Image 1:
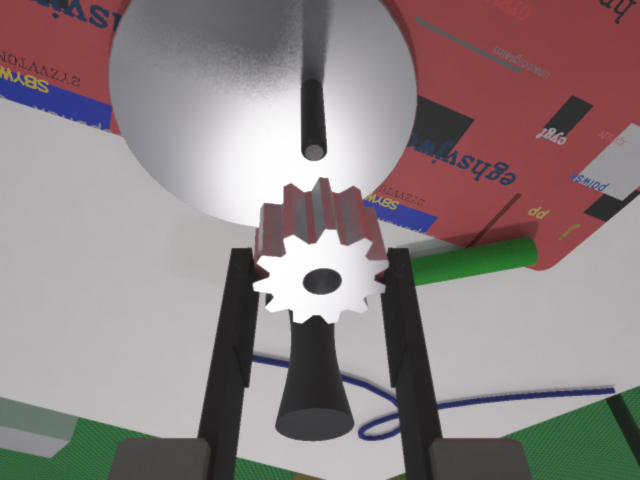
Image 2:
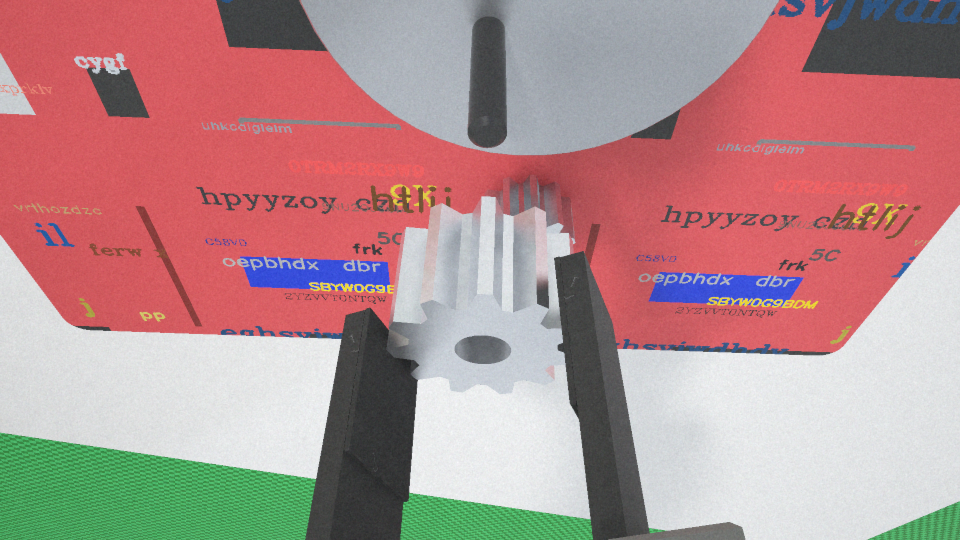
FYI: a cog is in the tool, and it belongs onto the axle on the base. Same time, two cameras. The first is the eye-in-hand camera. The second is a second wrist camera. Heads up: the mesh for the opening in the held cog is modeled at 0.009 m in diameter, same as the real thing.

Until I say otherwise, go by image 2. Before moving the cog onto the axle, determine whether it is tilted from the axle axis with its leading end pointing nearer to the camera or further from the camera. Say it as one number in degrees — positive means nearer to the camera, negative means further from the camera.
3
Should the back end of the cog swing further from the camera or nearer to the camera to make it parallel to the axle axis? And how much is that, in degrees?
3 deg nearer
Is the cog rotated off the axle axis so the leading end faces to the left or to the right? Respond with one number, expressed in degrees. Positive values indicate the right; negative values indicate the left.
1
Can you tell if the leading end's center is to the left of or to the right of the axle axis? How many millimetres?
0.1 mm right
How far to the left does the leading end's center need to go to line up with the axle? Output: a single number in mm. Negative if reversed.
0.1
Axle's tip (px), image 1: (314, 152)
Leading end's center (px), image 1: (316, 227)
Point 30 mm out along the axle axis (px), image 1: (316, 217)
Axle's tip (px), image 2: (487, 136)
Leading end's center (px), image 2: (486, 257)
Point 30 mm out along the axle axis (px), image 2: (485, 241)
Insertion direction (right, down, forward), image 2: [0.02, -0.76, 0.65]
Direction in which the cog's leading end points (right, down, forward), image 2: [0.04, -0.80, 0.60]
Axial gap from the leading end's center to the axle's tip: 33.9 mm
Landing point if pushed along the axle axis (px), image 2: (487, 136)
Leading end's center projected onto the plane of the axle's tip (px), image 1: (313, 152)
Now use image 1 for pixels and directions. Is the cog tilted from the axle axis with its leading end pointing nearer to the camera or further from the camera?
Further
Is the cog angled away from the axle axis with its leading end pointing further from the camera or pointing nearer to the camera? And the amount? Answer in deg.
3 deg further
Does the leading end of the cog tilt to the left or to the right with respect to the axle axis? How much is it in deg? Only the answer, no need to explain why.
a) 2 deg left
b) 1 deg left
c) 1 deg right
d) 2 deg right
a
